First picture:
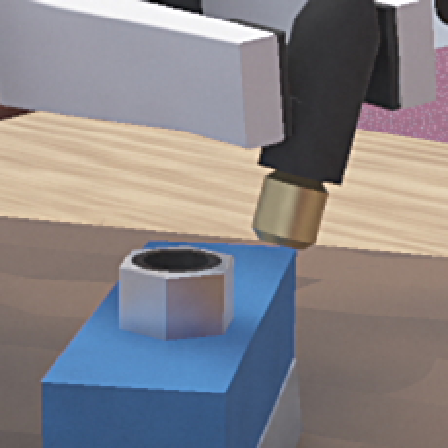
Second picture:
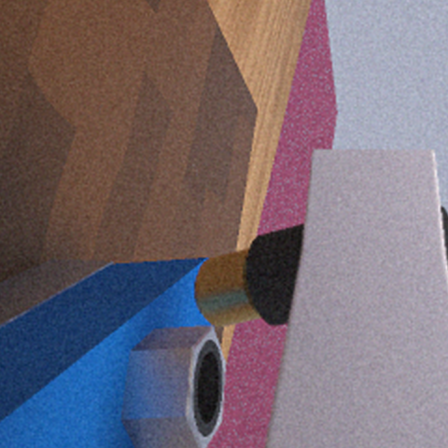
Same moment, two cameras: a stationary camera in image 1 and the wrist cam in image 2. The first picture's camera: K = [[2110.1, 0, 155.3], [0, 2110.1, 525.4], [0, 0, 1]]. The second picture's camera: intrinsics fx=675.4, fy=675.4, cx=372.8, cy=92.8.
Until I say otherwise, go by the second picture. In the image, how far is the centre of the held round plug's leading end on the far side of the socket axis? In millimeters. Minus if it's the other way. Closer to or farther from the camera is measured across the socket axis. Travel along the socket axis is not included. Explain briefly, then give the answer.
The second picture: tip at [207, 294], socket at [208, 386]
The first picture: tip at [281, 244], socket at [176, 260]
Let g be the gap along the axis, d the offset away from the second picture's camera, and s the offset downward in the second picture
s ≈ -17.5 mm
In the second picture it looks -1.0 mm out along the axis: 0.95 g + 0.33 d + 0.02 s = -1.0
In the first picture it looks 3.3 mm out along the axis: 0.97 g - 0.22 d + 0.13 s = 3.3
Solving: g = 3.2 mm, d = -11.2 mm
=> -11.2

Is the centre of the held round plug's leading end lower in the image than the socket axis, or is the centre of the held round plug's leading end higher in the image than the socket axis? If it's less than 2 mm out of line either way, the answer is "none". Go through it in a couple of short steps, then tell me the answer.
Tip at [207, 294], socket at [208, 386]
Gap along the axis ≈ 3.2 mm
Pushed straight in, it lands at [192, 295]
Its miss has a component of 92.9 px up in the image
Scale that way ≈ 5.32 px/mm
Offset = 92.9 / 5.32 = 17.5 mm
=> higher

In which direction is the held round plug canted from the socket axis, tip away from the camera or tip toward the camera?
away

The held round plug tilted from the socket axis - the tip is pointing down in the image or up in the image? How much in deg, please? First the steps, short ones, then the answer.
Tip at [207, 294]
10 mm back along its center line: [252, 283]
If it were straight, that would be at [257, 290]
The difference has a component of 6.7 px up in the image
At about 5.36 px/mm, that's 6.7 / 5.36 = 1.2 mm
Its tail end leans asin(1.2 / 10) = 7° that way, so its tip points down in the image
=> down, 7°

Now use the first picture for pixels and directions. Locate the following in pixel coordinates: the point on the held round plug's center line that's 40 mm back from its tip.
[333, 43]

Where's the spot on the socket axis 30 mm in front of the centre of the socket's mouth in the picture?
[177, 108]

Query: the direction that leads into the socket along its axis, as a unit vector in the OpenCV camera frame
[0.00, 0.93, 0.37]

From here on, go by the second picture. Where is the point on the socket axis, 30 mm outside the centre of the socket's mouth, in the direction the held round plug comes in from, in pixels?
[354, 379]

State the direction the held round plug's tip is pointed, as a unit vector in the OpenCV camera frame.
[-0.92, 0.28, 0.28]

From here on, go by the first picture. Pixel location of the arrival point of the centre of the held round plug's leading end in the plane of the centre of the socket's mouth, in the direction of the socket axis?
[280, 260]

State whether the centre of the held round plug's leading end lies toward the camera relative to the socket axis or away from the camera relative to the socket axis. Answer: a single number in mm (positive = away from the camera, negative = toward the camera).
1.4

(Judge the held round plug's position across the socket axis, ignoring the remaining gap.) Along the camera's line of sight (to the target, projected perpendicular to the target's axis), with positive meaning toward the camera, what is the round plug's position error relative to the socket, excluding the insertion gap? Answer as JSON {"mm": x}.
{"mm": -1.4}

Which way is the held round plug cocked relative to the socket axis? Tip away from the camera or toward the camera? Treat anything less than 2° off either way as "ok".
toward
